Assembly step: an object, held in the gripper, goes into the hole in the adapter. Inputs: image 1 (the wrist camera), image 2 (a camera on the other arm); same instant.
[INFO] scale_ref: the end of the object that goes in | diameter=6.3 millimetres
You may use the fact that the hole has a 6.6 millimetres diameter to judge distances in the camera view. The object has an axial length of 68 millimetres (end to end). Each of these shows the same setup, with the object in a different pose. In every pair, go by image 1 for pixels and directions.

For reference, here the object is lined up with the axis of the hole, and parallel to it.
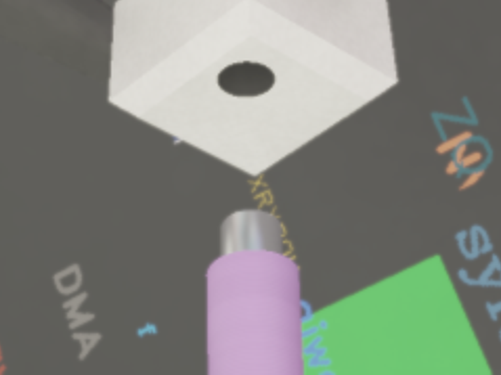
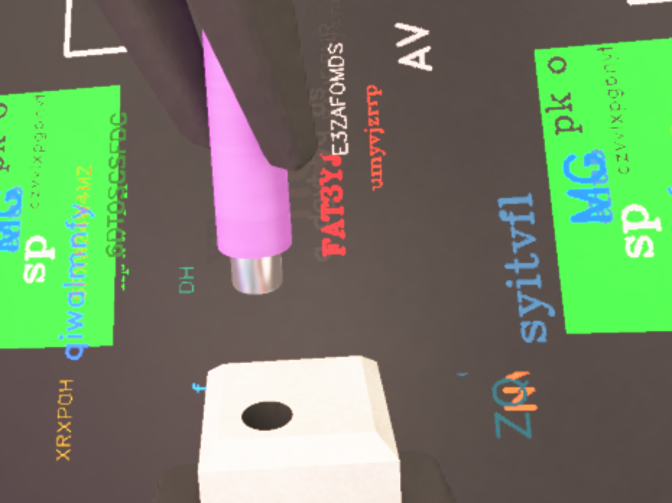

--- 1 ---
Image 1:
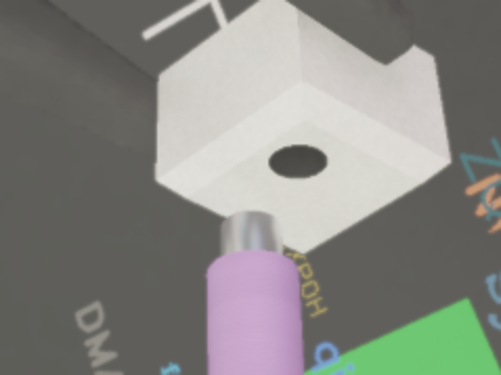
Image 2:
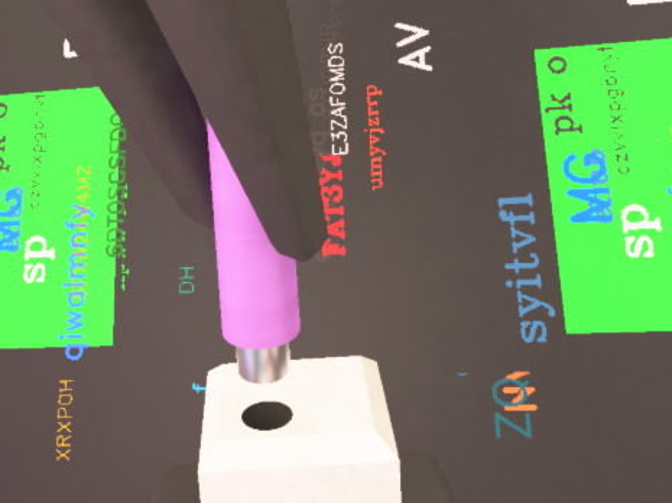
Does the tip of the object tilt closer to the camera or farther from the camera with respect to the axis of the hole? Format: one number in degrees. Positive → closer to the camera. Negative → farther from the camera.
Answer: 0
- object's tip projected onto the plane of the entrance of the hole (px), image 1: (248, 138)

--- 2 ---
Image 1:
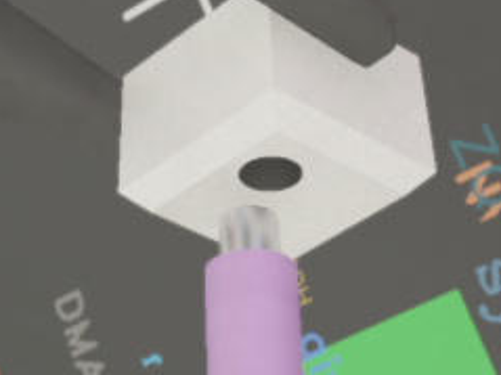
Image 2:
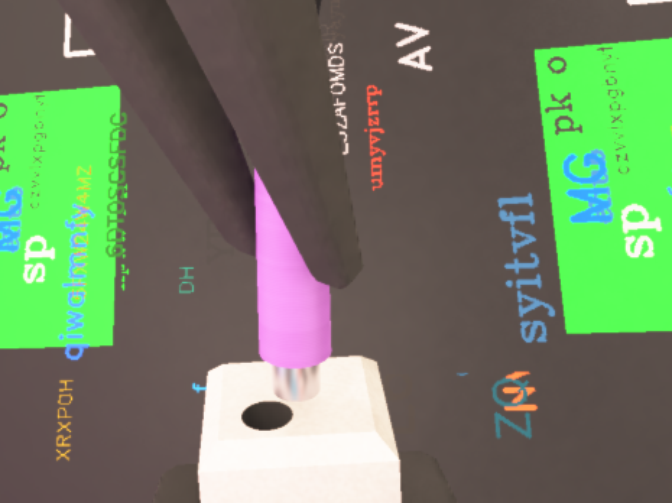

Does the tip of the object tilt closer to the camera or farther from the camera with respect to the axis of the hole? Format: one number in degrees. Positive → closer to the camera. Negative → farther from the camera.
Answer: 3
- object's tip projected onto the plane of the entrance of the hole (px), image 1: (247, 191)

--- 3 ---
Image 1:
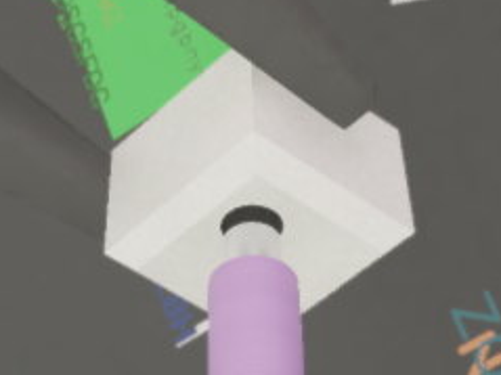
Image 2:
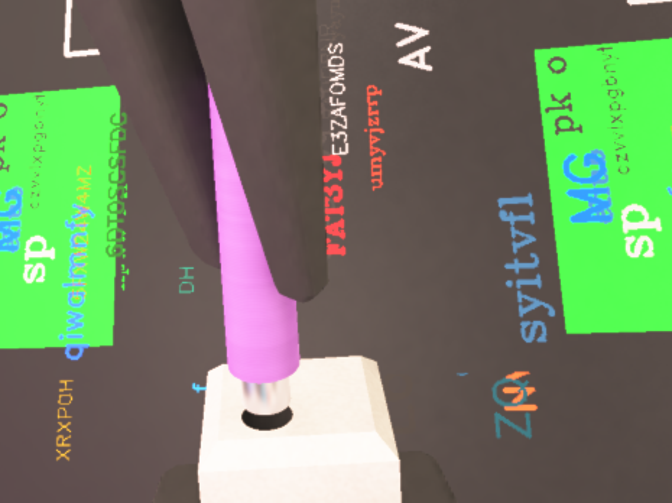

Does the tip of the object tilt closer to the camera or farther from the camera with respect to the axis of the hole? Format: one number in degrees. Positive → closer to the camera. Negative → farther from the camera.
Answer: 0
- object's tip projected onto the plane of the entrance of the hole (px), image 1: (251, 226)

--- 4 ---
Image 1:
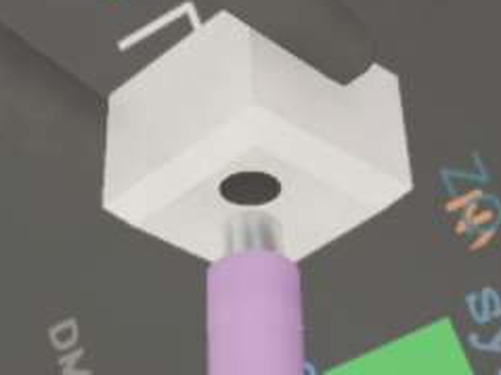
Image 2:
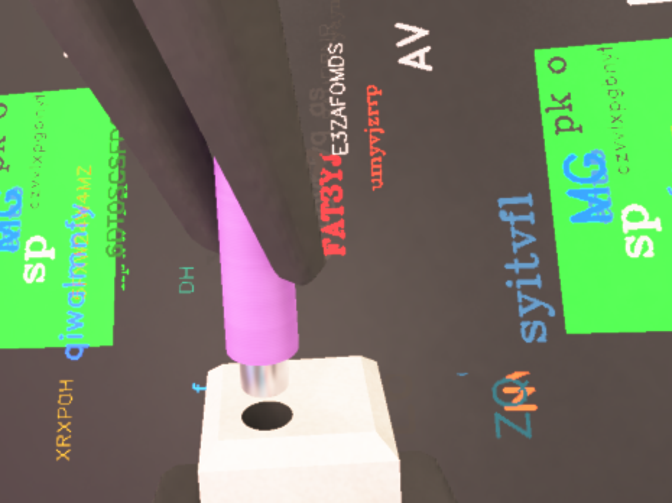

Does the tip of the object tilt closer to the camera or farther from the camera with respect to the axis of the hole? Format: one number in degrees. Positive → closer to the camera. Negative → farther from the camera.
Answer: 0
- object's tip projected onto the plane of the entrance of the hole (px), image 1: (250, 188)

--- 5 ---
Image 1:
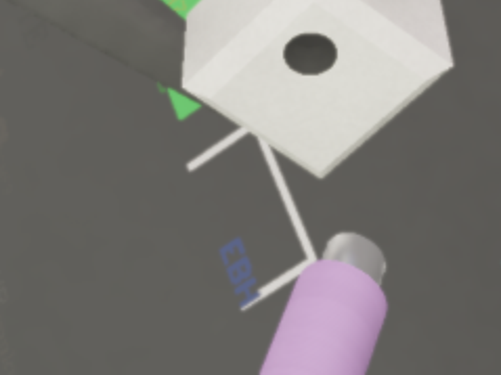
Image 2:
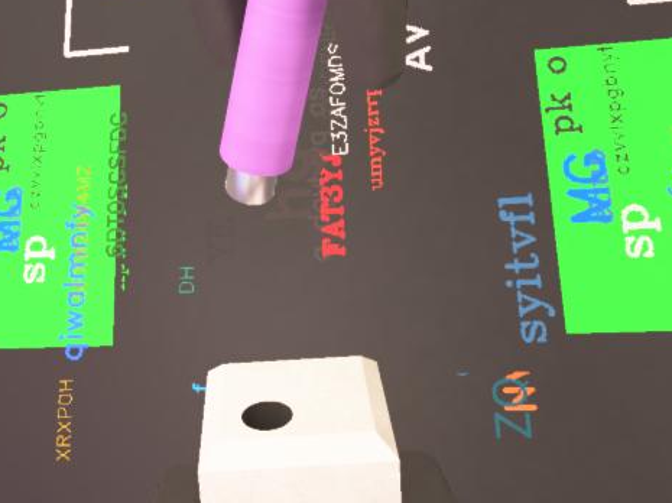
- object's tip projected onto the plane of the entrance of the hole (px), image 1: (340, 71)
